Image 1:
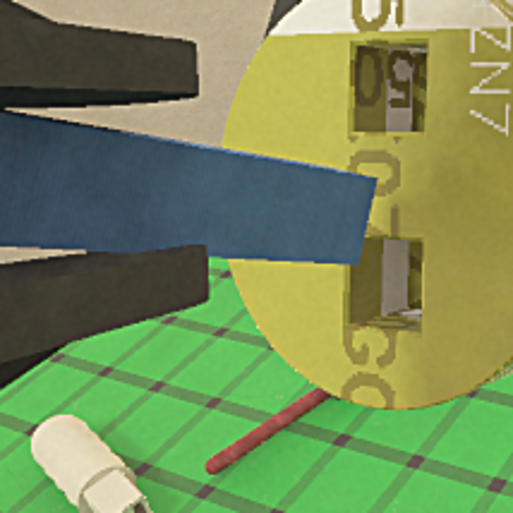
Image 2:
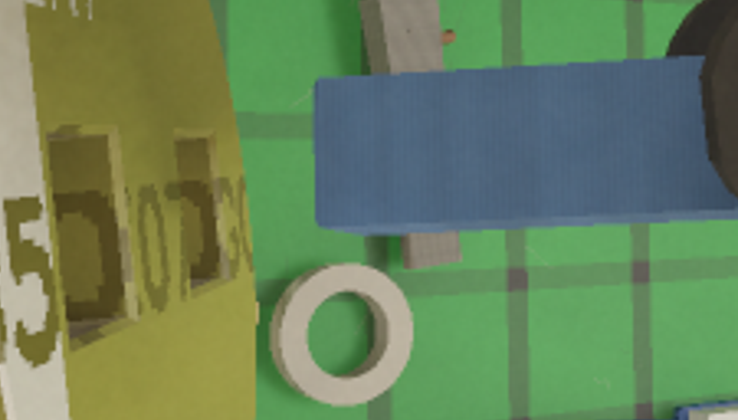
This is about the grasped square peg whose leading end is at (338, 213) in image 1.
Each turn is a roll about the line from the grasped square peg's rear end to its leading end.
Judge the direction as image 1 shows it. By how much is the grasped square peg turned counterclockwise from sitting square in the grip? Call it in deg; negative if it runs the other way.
-12
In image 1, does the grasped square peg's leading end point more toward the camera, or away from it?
away
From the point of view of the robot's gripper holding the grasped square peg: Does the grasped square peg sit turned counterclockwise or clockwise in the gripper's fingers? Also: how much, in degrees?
clockwise, 12°
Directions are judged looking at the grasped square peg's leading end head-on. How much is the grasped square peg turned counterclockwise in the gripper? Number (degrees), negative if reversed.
12
